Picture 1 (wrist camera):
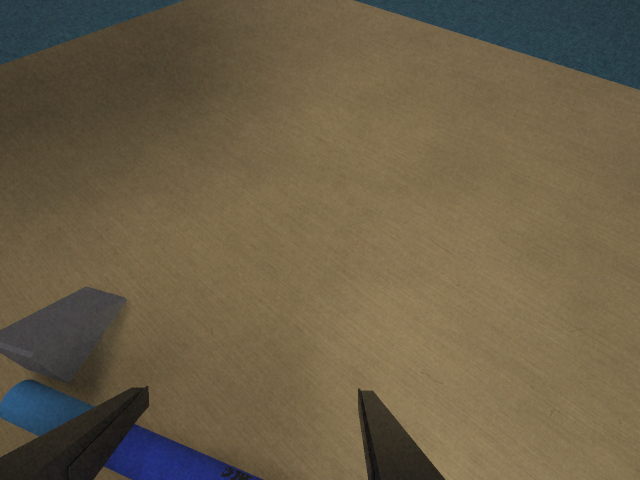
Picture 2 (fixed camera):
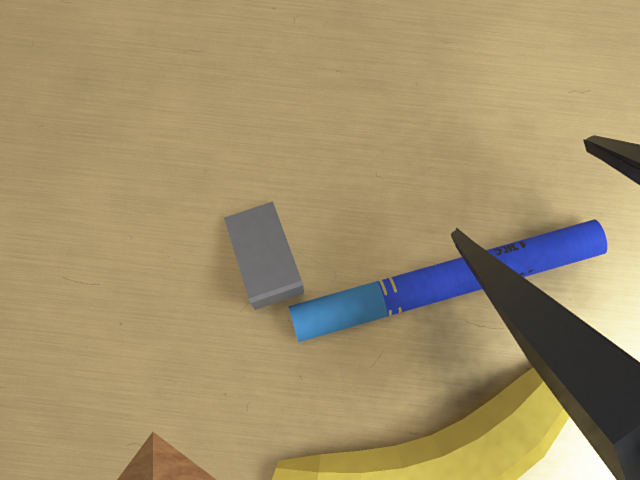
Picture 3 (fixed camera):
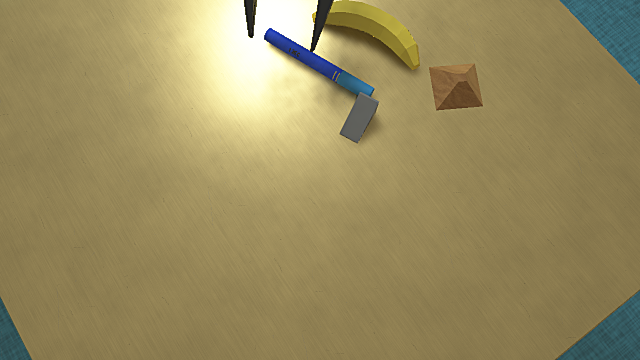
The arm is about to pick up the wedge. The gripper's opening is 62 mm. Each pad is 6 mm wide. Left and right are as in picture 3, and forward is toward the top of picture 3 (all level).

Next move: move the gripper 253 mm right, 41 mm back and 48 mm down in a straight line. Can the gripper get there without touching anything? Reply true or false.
false
